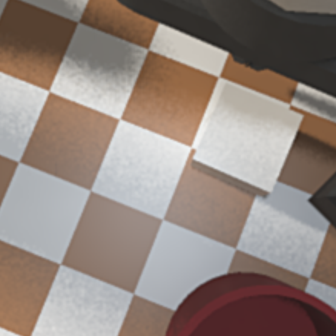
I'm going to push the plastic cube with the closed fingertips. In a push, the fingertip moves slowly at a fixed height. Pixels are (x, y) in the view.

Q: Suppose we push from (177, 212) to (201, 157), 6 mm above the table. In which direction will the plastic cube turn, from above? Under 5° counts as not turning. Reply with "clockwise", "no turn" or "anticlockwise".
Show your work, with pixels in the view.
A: In the view, it goes mostly up.
The center of mass is at (244, 141). Projected to the push's height, it's at (241, 144).
The push's line passes left of the center of mass.
Pushing up, left of the center of mass, turns it clockwise.
Answer: clockwise
